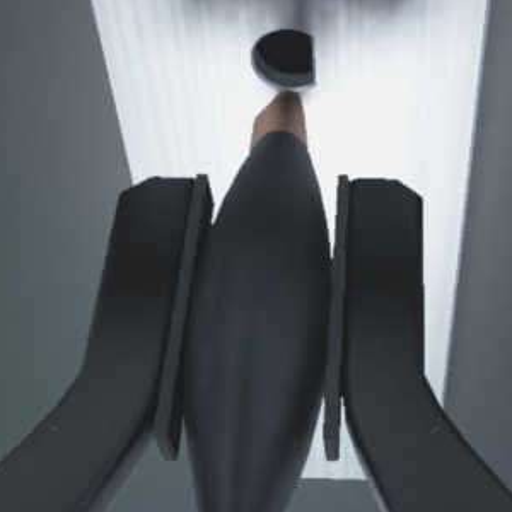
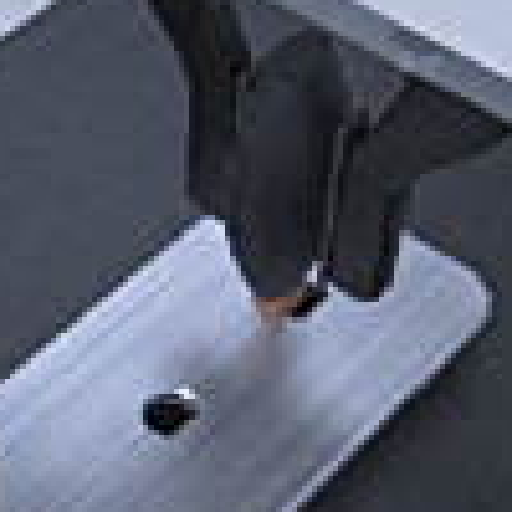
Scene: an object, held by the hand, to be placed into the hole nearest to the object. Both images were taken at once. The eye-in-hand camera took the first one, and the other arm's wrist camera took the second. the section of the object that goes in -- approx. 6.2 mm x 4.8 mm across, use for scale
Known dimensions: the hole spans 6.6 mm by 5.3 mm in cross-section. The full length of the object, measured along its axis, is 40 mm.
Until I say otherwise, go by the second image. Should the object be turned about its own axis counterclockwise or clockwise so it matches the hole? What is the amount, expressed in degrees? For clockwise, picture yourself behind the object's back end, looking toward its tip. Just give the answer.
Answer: 2° clockwise
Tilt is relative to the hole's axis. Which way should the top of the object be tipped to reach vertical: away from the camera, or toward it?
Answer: away
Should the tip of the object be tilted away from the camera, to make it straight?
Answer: No
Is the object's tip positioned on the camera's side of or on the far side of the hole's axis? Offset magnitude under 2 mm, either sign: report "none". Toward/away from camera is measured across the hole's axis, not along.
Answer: Camera's side
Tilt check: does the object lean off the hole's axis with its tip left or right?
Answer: Right
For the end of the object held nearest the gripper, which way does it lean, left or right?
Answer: left
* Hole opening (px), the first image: (290, 61)
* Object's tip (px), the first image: (290, 101)
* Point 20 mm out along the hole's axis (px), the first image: (264, 229)
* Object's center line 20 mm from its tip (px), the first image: (267, 287)
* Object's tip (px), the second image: (277, 316)
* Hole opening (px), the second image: (301, 298)
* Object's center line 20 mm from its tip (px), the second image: (288, 195)
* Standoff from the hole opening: 0 mm
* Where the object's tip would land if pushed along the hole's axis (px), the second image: (277, 318)
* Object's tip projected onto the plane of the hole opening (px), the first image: (290, 99)
